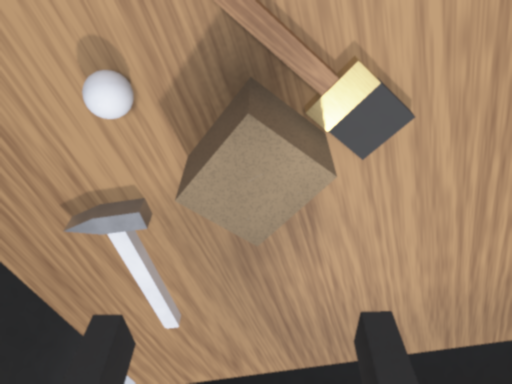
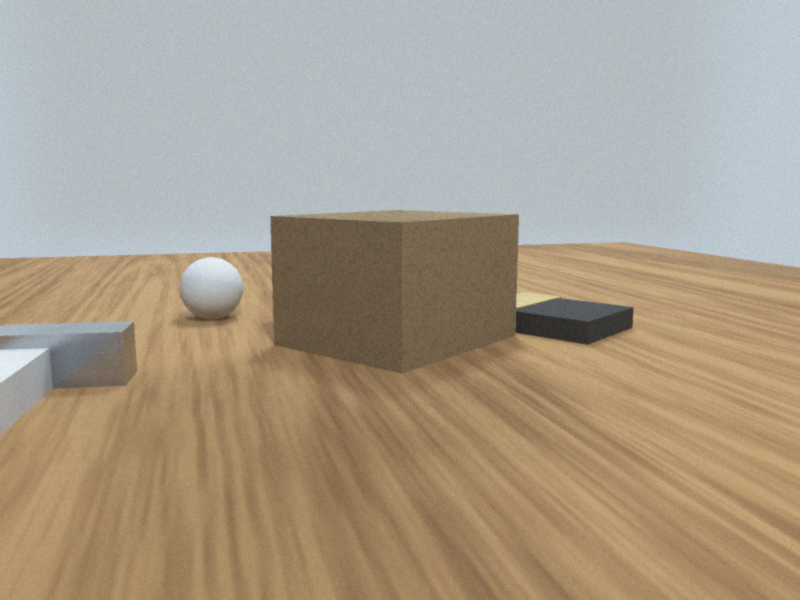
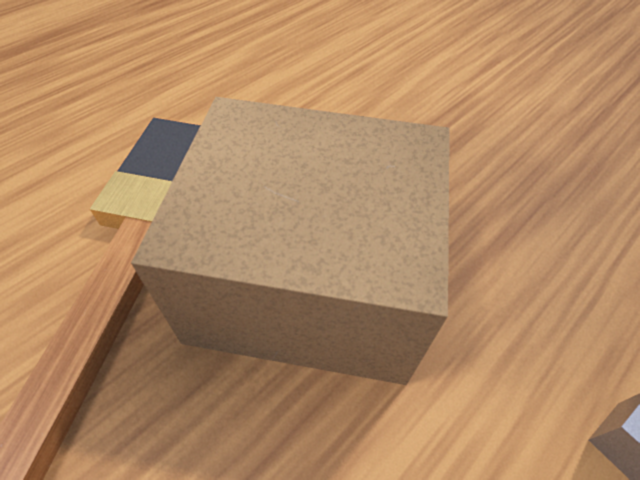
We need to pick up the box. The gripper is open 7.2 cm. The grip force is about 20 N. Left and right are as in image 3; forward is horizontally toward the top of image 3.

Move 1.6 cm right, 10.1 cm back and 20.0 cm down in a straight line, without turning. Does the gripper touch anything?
No.
